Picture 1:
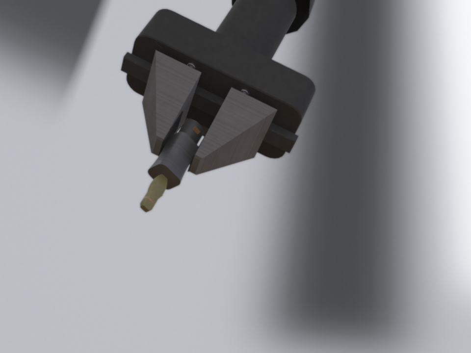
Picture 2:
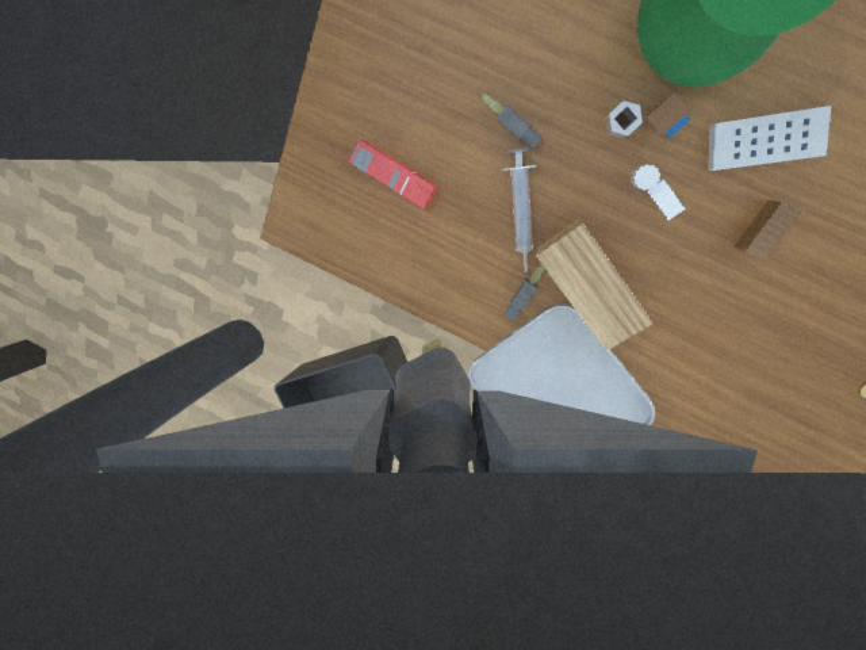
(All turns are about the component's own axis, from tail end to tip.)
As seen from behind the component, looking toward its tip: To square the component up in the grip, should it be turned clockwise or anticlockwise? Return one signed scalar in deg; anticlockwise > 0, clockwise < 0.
-30
